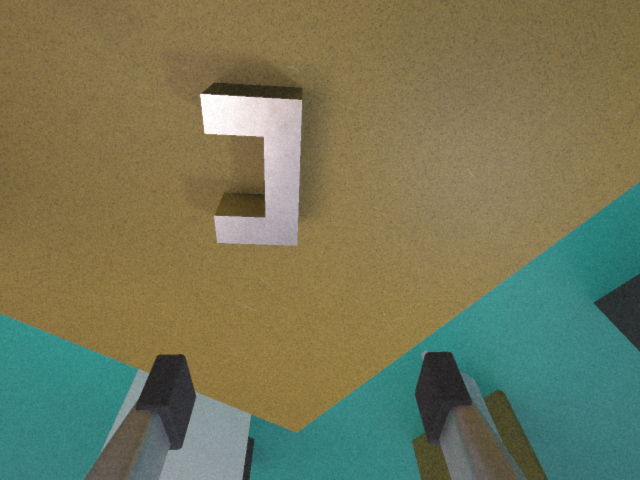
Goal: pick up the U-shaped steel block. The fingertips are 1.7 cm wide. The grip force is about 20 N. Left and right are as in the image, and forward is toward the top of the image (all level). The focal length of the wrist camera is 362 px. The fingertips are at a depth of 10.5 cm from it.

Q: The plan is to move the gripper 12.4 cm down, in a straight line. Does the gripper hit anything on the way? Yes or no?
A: No

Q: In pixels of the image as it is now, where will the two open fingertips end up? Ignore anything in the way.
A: (249, 189) and (363, 190)

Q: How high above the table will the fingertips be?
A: 3.4 cm

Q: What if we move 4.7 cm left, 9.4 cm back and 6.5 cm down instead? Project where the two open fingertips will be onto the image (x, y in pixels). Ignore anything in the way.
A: (171, 383) and (285, 382)

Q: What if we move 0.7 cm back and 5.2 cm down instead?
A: (228, 279) and (384, 279)

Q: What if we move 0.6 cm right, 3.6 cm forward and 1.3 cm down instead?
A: (199, 246) and (448, 246)

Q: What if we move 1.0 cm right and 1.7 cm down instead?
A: (237, 330) and (436, 329)

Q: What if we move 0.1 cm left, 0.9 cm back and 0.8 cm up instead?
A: (187, 420) and (417, 416)

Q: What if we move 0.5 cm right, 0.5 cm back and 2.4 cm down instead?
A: (226, 325) and (412, 324)

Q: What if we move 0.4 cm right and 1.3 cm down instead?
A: (215, 340) and (420, 338)
